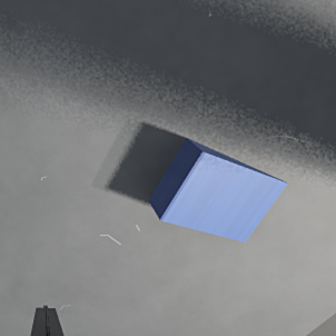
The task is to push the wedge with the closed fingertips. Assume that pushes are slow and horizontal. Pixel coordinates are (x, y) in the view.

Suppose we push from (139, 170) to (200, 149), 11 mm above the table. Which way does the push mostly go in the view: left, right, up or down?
right

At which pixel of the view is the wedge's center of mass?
(208, 191)

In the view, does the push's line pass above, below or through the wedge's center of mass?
Above it

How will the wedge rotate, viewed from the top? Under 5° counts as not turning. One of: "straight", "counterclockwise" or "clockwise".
clockwise
